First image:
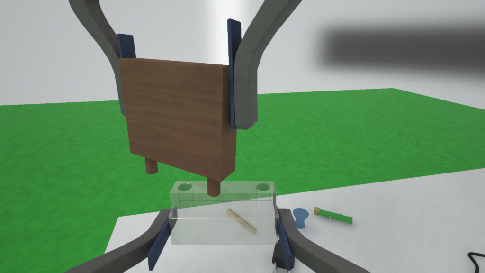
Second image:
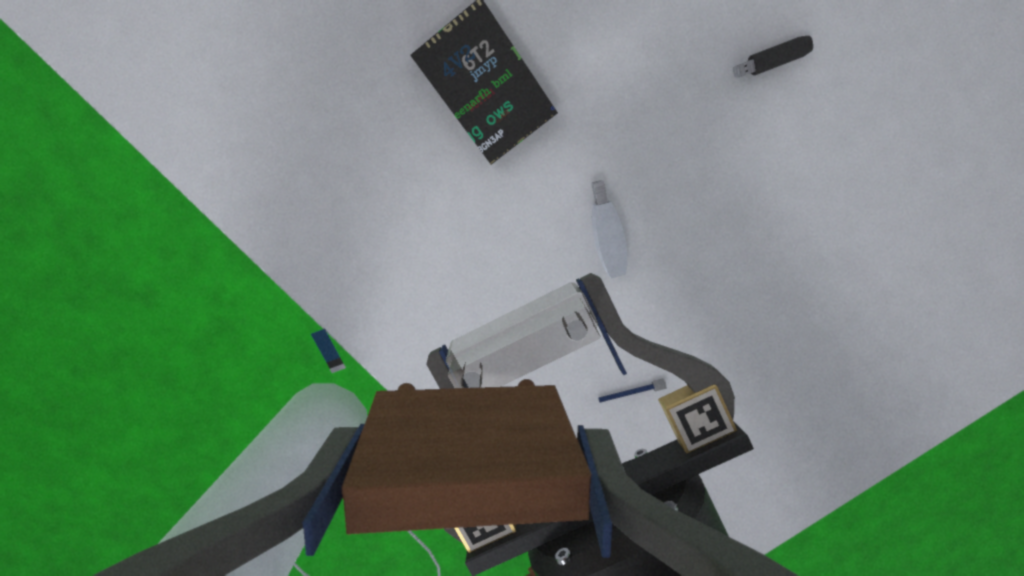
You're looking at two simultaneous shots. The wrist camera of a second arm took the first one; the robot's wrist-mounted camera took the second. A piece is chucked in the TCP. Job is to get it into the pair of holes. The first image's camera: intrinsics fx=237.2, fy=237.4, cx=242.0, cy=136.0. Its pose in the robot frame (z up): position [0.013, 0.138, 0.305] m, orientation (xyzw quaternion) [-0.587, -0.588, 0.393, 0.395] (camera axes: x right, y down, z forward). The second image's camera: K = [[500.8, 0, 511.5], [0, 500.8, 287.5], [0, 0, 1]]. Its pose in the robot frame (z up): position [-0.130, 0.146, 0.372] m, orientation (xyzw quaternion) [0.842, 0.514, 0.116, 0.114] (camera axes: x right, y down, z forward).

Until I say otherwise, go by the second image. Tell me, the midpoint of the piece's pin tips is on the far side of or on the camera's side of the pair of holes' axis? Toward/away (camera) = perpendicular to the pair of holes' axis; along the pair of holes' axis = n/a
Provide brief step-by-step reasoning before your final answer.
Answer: The second image: leading end at x=467, y=388, pair of holes at x=524, y=356
The first image: leading end at x=180, y=182, pair of holes at x=224, y=186
Let g be the gap along the axis, d the offset away from the second image's camera, and s the offset to the right in the second image
s ≈ -15.7 mm
In the second image it looks 5.9 mm out along the axis: 0.37 g + 0.92 d + 0.14 s = 5.9
In the first image it looks 2.4 mm out along the axis: 0.87 g - 0.42 d - 0.25 s = 2.4
Solving: g = 2.1 mm, d = 8.0 mm
Answer: far side

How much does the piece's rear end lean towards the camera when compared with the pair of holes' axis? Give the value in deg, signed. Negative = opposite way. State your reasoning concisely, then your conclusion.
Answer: If it were straight, the piece would be seen about 25° from end-on
It's seen about 26° from end-on
Its rear end leans 26 - 25 = 1° away from the camera, so its leading end points towards the camera
Answer: -1

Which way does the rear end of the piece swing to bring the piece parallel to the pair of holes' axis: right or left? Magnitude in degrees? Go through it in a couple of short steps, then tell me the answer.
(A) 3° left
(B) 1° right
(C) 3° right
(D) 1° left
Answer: Leading end at x=467, y=388
30 mm back along its center line: x=468, y=450
If it were straight, that would be at x=460, y=448
The difference has a component of 8.3 px right
At about 4.67 px/mm, that's 8.3 / 4.67 = 1.8 mm
Its rear end leans asin(1.8 / 30) = 3° that way, so its leading end points left
Answer: A

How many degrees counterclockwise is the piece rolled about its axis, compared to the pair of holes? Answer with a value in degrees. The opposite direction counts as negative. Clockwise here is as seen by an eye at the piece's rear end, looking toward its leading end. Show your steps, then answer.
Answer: Across its leading end, its midline runs from x=397, y=390 to x=534, y=385
Matched to the pair of holes, that would run from x=407, y=418 to x=527, y=357
So it's rolled about 27° clockwise
Answer: -27

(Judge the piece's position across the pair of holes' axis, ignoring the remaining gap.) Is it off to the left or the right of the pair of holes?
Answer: left

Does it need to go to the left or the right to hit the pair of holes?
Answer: right
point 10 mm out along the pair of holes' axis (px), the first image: x=223, y=164
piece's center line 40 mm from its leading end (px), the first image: x=175, y=83
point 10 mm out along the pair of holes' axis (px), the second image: x=526, y=371
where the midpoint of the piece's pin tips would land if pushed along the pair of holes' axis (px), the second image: x=467, y=384
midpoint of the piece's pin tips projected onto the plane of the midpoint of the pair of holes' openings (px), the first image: x=181, y=187

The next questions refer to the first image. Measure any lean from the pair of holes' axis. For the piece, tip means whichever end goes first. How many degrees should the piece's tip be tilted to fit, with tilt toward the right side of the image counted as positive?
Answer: 2°

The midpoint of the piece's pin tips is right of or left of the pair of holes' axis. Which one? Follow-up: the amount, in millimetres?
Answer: left, 17.3 mm
